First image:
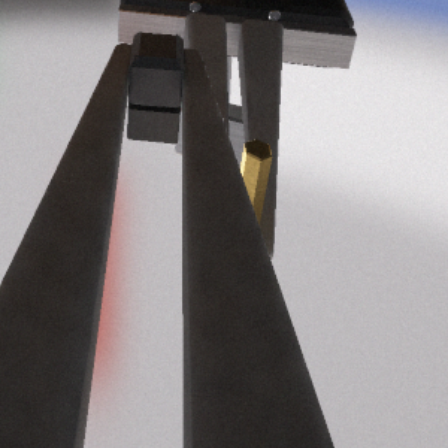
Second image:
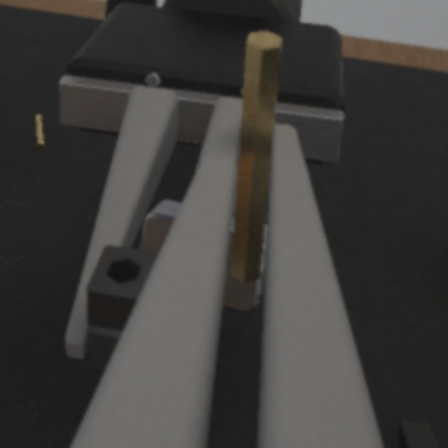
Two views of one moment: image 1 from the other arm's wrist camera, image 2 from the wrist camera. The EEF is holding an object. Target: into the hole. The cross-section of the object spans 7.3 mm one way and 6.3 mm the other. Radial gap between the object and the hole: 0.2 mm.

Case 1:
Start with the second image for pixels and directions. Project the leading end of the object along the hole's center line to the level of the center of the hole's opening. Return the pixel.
[245, 275]
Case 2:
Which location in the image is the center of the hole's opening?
[123, 269]
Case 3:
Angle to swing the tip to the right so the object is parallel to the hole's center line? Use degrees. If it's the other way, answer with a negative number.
0
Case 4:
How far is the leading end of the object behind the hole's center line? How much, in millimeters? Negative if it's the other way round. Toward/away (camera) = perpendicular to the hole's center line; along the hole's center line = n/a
0
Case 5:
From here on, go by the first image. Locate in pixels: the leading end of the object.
[258, 148]
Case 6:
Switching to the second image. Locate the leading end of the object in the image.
[246, 271]
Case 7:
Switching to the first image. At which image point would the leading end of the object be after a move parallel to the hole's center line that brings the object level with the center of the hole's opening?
[258, 144]
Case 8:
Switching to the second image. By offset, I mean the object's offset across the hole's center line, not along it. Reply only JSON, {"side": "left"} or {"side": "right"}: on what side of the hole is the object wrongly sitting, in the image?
{"side": "right"}
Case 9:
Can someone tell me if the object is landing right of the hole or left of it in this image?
It's landing right of it.
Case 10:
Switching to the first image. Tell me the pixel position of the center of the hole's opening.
[153, 123]
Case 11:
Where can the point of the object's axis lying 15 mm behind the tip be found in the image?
[251, 191]
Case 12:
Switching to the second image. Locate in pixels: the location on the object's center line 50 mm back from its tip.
[262, 70]
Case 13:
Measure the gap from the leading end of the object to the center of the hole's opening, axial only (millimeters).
1 mm
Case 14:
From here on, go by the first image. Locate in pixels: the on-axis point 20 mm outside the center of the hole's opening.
[149, 181]
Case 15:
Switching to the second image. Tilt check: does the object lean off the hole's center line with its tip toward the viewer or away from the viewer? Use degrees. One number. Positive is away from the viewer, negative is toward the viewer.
2
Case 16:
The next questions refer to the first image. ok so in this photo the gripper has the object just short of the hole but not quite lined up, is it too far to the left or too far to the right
too far to the right
